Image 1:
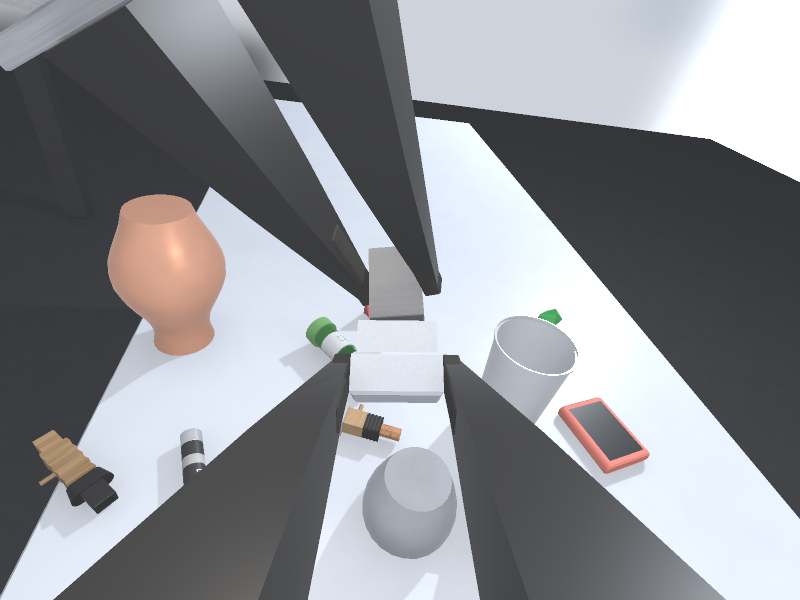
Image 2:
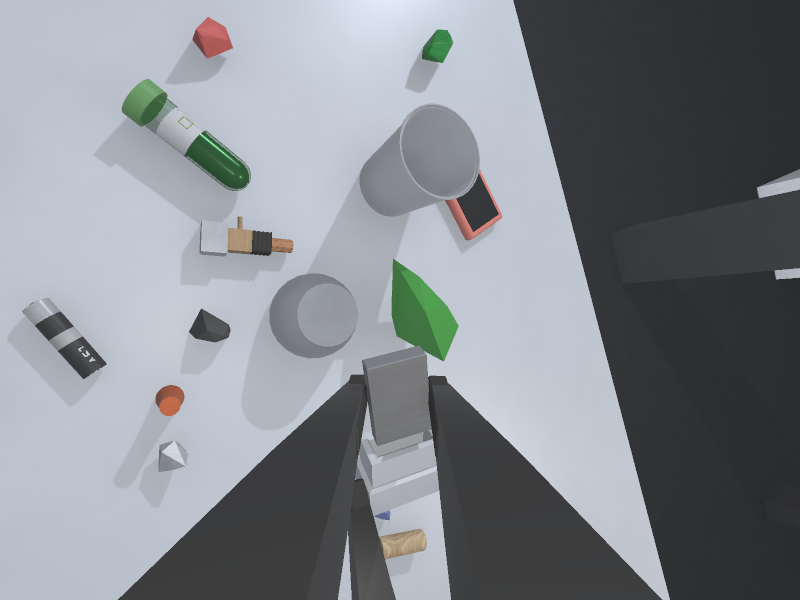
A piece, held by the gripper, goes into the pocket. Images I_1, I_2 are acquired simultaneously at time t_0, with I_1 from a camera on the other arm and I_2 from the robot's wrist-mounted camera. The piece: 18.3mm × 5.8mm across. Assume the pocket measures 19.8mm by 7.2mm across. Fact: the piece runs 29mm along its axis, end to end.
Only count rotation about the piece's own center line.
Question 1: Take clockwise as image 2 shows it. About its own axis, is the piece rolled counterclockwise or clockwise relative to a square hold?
Counterclockwise
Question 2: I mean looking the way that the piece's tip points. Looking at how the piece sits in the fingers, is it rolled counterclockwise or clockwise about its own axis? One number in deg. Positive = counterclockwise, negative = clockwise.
20
